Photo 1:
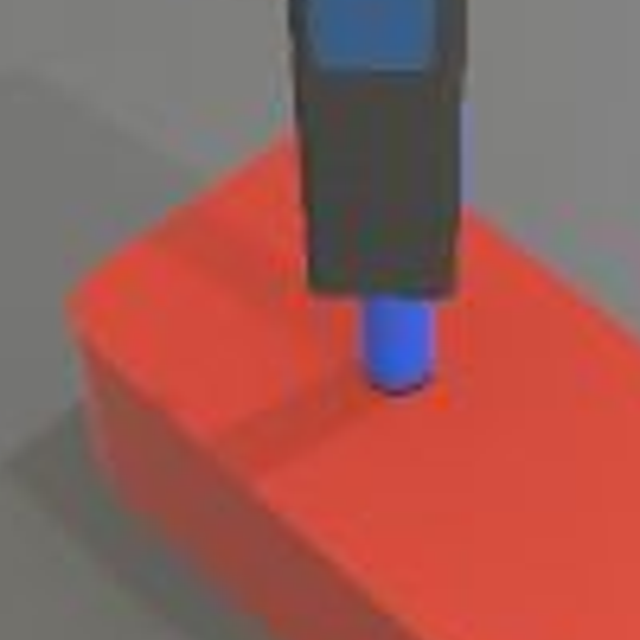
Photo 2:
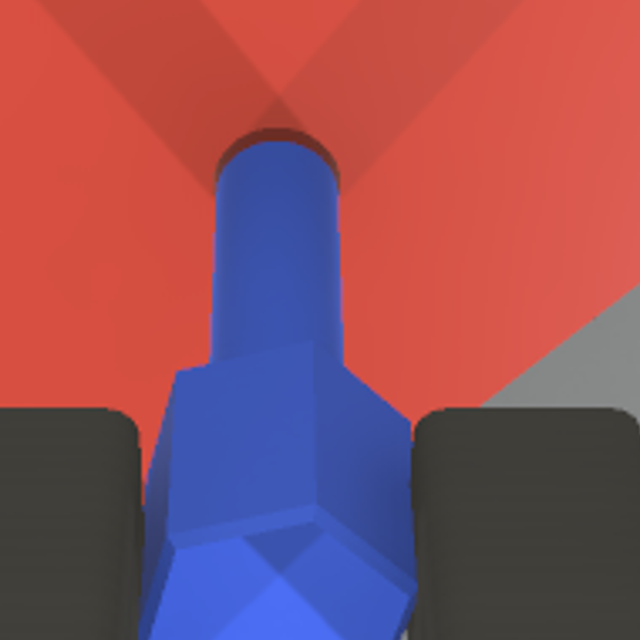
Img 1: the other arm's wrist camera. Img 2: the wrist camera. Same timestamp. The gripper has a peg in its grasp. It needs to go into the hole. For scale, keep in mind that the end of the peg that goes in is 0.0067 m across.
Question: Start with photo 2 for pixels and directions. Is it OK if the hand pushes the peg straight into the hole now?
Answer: Yes. It's lined up and straight, so slide it straight in.
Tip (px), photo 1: (397, 360)
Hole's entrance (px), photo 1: (397, 367)
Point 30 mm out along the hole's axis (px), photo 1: (390, 149)
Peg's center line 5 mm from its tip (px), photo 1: (396, 327)
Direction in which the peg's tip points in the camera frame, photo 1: [-0.06, 0.57, 0.82]
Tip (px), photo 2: (277, 195)
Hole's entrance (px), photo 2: (277, 184)
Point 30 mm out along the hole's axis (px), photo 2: (276, 529)
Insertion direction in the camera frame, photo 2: [0.00, -0.67, 0.74]
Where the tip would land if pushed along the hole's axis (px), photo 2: (277, 185)
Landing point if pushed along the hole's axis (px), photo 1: (398, 367)
